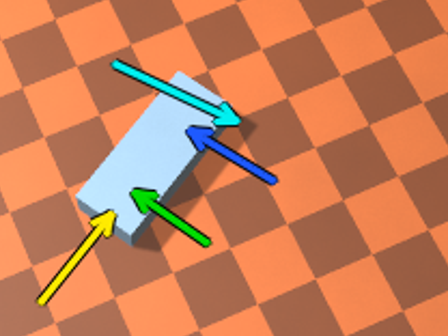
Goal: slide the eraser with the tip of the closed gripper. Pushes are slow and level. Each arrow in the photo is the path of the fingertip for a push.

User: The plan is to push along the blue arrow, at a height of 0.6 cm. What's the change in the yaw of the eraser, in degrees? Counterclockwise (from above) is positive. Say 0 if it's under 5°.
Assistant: 23
